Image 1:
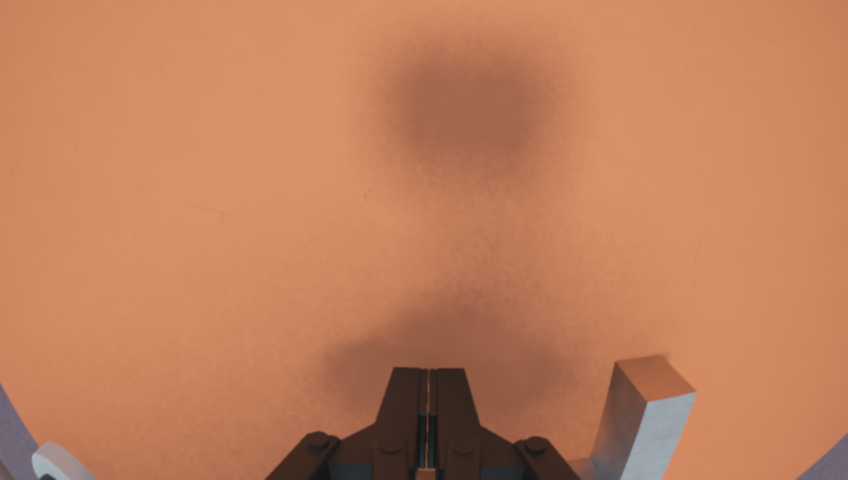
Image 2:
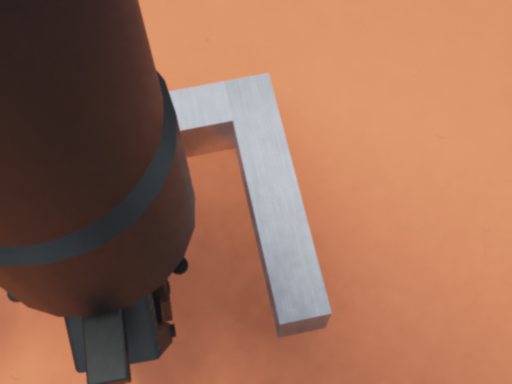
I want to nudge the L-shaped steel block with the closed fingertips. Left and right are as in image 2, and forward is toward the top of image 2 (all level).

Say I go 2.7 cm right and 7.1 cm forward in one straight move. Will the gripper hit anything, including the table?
Yes
